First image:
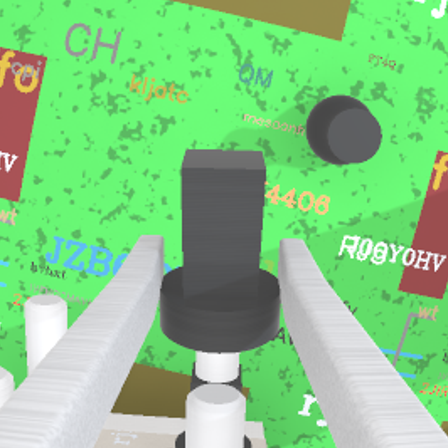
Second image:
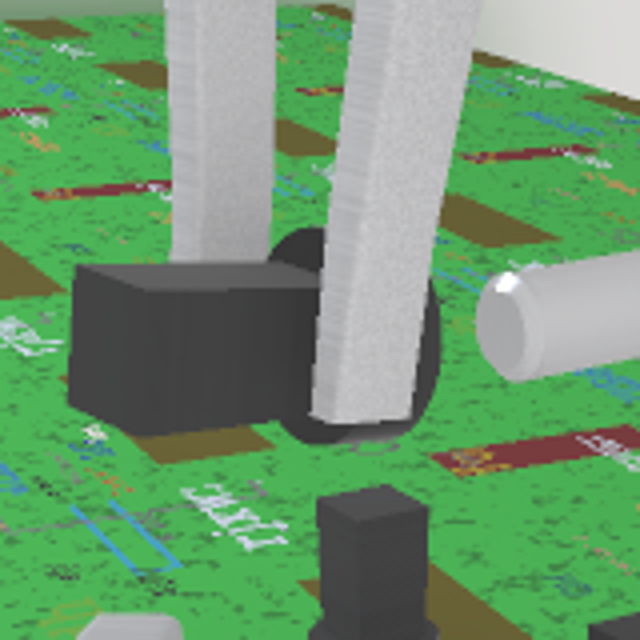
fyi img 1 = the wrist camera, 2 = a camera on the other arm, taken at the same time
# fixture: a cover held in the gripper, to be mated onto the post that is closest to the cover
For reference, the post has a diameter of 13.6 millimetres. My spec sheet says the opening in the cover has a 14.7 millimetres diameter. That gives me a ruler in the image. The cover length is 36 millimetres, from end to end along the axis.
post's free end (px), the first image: [216, 393]
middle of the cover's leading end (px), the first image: [219, 324]
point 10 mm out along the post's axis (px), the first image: [218, 353]
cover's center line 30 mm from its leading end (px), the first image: [223, 189]
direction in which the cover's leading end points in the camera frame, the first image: [-0.03, 0.97, 0.25]
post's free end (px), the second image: [499, 330]
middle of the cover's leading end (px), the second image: [378, 333]
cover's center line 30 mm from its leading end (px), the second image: [156, 346]
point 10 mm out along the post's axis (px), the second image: [433, 342]
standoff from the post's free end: 18.1 mm
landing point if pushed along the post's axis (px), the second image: [500, 310]
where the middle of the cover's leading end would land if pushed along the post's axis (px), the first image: [215, 398]
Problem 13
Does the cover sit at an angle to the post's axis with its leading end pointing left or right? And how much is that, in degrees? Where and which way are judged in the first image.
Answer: right, 1 deg
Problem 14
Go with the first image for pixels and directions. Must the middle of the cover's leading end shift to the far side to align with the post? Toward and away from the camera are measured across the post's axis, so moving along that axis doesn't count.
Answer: yes
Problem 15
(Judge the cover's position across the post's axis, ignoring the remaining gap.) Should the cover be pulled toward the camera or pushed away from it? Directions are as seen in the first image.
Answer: pushed
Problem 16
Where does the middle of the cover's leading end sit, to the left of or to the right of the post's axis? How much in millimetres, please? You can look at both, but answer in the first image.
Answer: left, 0.1 mm
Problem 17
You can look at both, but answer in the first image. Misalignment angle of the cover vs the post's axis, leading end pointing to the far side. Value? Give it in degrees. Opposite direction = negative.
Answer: 6
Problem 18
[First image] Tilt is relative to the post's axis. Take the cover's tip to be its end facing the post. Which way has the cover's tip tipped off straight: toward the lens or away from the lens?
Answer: Away from the lens, by 6°.
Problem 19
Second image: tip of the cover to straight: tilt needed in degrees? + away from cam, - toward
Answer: -3°
